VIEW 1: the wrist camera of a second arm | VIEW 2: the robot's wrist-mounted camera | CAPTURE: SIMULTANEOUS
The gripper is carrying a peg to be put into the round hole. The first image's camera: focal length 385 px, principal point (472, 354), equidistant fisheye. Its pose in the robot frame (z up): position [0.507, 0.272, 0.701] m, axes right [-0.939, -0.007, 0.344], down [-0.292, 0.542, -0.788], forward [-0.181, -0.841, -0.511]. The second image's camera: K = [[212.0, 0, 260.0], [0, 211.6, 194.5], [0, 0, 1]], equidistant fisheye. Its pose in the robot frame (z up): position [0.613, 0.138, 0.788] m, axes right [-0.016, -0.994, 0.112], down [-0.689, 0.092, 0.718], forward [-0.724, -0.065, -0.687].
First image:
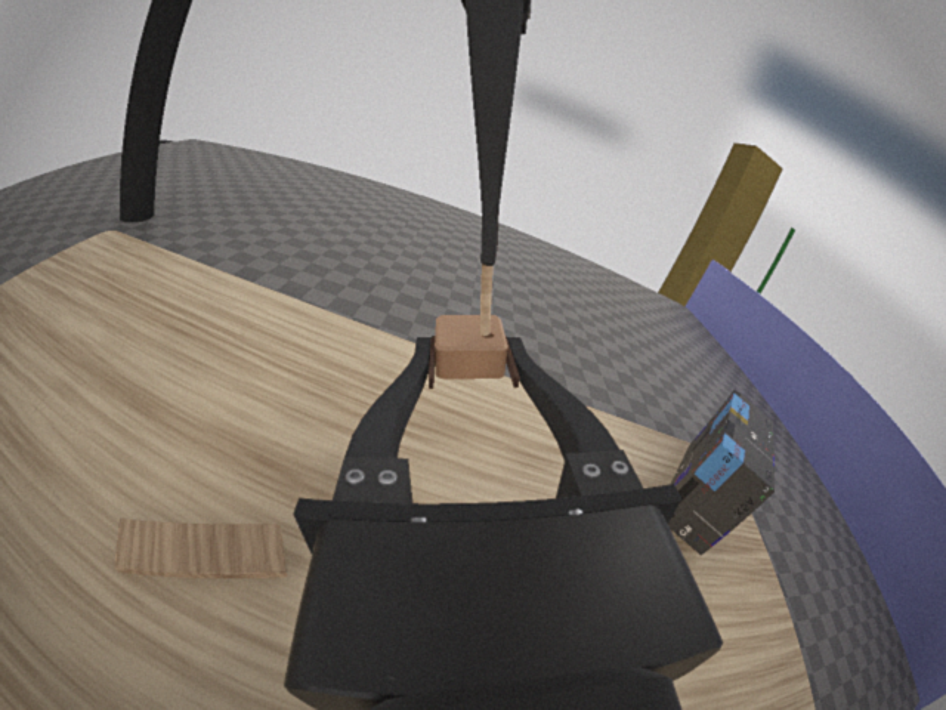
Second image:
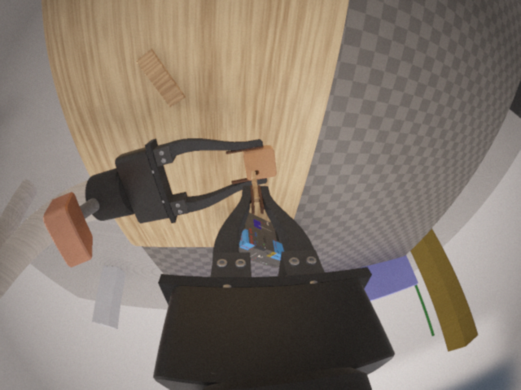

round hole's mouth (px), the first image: (487, 334)
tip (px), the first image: (484, 333)
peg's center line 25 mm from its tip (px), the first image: (486, 279)
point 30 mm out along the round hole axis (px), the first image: (491, 270)
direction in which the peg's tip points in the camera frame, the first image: [-0.02, 0.83, 0.56]
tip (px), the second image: (253, 172)
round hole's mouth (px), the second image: (256, 172)
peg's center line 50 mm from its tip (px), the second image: (256, 195)
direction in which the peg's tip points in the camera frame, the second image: [-0.07, -0.46, 0.89]
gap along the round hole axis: 0.26 cm
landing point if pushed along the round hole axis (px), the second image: (253, 171)
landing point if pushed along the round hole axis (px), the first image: (484, 338)
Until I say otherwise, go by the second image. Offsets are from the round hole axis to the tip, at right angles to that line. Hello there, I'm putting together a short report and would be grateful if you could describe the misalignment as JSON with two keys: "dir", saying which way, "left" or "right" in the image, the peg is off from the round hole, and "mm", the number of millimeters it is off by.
{"dir": "left", "mm": 3.4}
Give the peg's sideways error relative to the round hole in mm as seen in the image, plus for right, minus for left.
-3.4 mm
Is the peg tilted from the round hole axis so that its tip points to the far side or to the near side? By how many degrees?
far side, 1°
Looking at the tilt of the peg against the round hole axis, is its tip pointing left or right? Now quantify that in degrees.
right, 1°
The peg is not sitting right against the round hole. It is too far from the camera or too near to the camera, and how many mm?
Too near to the camera, by 2.1 mm.
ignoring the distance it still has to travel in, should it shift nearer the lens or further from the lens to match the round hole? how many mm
further from the lens, 2.1 mm
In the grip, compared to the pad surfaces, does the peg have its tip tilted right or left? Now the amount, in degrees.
0°
